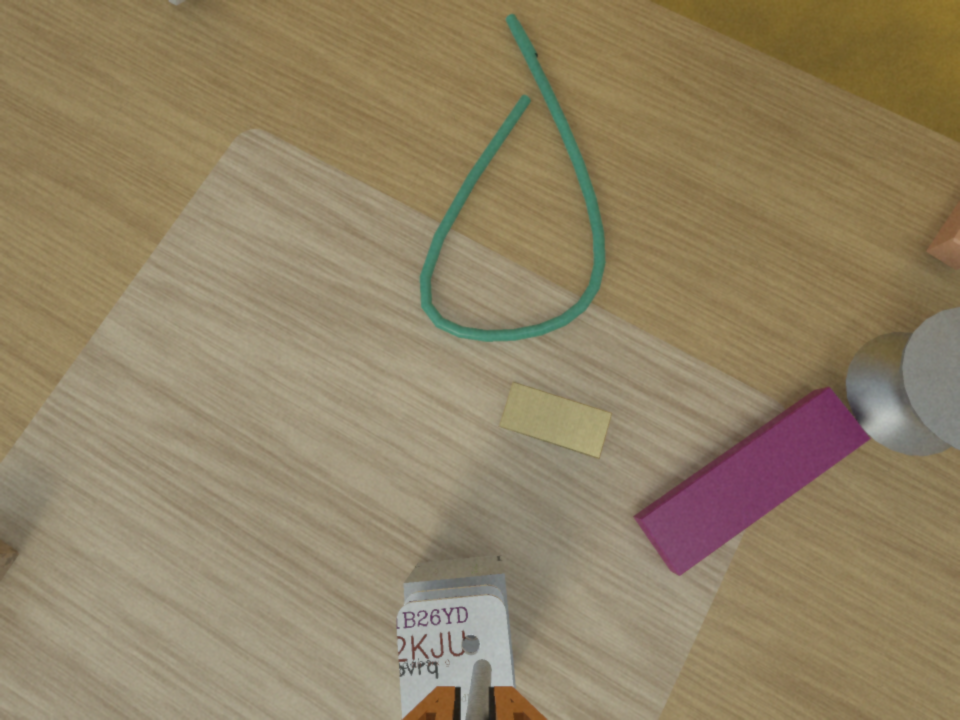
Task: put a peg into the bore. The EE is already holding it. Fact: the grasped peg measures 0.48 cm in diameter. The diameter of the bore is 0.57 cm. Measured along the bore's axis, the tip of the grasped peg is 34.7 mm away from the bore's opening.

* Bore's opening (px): [470, 644]
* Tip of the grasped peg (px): [482, 669]
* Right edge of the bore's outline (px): [479, 645]
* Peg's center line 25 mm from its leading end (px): [478, 708]
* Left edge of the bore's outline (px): [461, 644]
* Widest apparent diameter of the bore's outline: 20 px
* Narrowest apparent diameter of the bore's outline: 18 px
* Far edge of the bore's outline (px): [470, 654]
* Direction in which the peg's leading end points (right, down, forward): [0.05, 0.23, 0.97]
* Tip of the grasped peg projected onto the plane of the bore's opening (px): [482, 629]
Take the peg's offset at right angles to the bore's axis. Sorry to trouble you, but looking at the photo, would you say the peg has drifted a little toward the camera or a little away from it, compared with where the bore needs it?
toward
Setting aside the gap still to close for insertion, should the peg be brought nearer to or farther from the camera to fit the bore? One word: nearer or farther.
farther
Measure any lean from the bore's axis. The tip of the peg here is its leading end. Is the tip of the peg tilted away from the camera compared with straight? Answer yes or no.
yes
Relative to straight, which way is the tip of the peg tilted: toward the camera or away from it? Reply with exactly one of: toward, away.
away
